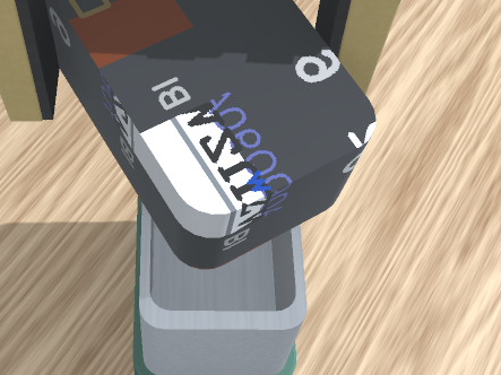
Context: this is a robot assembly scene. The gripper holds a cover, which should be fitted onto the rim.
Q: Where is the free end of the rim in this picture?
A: (220, 188)
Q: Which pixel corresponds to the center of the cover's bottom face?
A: (184, 102)
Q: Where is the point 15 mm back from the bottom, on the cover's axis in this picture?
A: (188, 49)
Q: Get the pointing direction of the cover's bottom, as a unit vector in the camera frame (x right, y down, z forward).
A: [-0.07, 0.36, 0.93]
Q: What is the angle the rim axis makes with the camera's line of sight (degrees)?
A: 33
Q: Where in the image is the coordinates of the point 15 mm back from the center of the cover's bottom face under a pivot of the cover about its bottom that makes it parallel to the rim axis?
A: (186, 41)
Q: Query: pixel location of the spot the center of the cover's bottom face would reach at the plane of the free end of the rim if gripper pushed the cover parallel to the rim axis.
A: (182, 144)
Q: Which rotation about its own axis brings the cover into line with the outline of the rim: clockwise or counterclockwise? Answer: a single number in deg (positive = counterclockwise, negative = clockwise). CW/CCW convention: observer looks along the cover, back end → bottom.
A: -30
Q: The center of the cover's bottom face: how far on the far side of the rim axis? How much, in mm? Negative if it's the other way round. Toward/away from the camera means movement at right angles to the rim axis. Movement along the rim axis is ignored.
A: 9.5
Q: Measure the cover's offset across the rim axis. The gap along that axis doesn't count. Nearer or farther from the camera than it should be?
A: farther
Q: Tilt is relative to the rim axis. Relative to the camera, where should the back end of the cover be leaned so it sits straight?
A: Away from the camera
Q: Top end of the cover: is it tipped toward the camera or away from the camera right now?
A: toward
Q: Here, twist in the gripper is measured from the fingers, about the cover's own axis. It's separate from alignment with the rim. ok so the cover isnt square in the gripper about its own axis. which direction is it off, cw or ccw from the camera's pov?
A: ccw
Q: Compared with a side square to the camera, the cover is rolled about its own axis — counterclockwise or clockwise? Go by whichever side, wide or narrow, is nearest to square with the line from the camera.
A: counterclockwise
